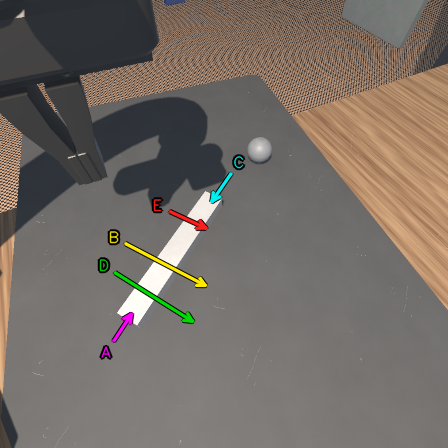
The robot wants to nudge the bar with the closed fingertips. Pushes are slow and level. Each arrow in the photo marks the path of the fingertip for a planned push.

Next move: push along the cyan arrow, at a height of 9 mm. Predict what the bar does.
It slides along with almost no turn.
